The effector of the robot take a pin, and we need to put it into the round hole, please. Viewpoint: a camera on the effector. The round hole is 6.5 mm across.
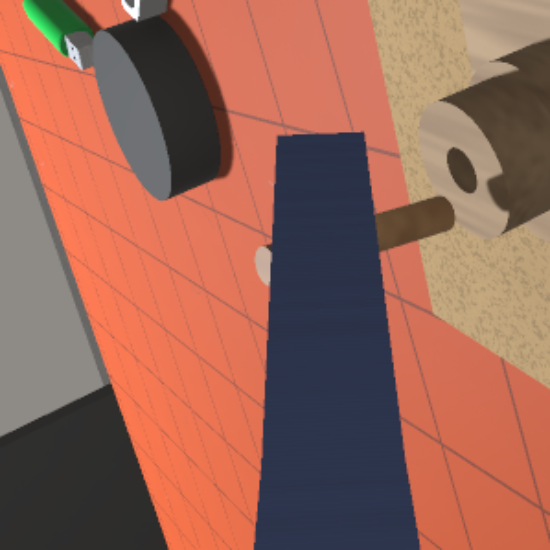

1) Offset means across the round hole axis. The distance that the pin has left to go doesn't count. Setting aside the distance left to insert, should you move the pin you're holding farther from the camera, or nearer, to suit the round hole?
Farther
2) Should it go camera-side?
No.
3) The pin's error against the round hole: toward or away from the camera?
Toward
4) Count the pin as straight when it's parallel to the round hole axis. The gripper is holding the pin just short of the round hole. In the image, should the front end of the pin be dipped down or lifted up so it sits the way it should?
up
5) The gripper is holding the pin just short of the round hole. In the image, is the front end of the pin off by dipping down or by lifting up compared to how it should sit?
down
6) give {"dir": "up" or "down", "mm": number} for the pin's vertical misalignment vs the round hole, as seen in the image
{"dir": "down", "mm": 4}
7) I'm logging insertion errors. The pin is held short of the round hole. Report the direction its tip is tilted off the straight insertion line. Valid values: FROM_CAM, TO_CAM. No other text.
FROM_CAM
